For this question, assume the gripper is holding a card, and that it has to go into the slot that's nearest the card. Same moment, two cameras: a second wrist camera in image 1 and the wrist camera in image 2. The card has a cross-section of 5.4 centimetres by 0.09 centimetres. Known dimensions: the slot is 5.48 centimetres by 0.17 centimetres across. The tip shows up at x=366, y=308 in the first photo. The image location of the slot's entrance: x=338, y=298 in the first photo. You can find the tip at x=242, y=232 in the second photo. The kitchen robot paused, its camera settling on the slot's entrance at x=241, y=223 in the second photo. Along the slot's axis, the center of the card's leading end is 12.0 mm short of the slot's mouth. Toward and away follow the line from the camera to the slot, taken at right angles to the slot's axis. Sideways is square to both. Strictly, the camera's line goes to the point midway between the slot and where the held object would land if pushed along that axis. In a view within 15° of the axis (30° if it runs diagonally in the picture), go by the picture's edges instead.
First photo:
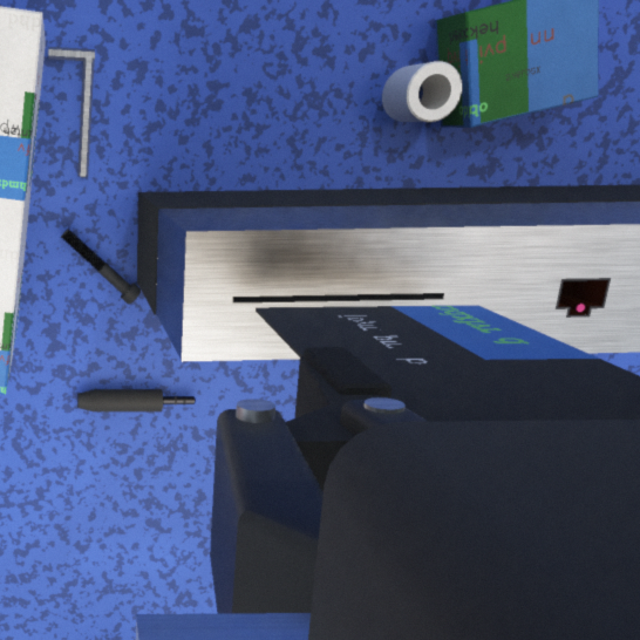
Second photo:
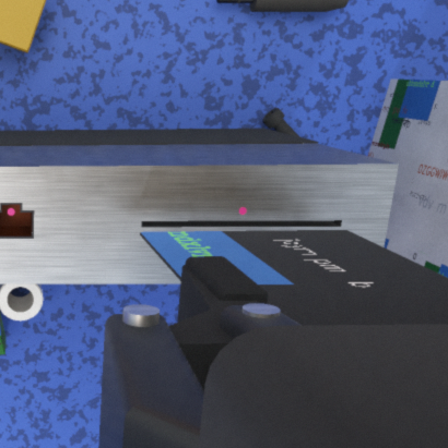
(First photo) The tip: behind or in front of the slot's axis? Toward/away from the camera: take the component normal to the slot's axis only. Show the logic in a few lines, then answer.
The first photo: tip at x=366, y=308, slot at x=338, y=298
The second photo: tip at x=242, y=232, slot at x=241, y=223
Let g be the gap along the axis, d the offset away from the first photo's camera, and s the offset downward in the first photo
s ≈ -1.4 mm
In the first photo it looks 6.9 mm out along the axis: 0.38 g + 0.93 d + 0.01 s = 6.9
In the second photo it looks 1.7 mm out along the axis: 0.34 g - 0.94 d - 0.05 s = 1.7
Solving: g = 11.9 mm, d = 2.6 mm
Answer: Behind

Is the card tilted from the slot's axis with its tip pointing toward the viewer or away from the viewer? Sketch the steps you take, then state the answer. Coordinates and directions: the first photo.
If it were straight, the card would be seen about 24° from end-on
It's seen about 22° from end-on
Its back end leans 24 - 22 = 2° toward the viewer, so its tip points away from the viewer
Answer: Away

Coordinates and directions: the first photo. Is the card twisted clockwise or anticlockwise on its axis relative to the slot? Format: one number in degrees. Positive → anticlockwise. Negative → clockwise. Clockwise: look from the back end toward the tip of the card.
0

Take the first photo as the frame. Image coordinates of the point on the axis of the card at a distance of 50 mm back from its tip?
x=452, y=361

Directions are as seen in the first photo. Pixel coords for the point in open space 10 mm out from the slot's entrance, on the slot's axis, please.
x=351, y=306

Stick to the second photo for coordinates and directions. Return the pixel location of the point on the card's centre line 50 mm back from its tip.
x=321, y=285

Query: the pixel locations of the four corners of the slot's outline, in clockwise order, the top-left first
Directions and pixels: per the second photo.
x=144, y=221, x=339, y=220, x=338, y=226, x=143, y=227

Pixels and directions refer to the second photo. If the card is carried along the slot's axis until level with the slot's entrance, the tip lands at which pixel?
x=230, y=223

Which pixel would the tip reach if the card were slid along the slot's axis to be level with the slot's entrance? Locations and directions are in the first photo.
x=349, y=298
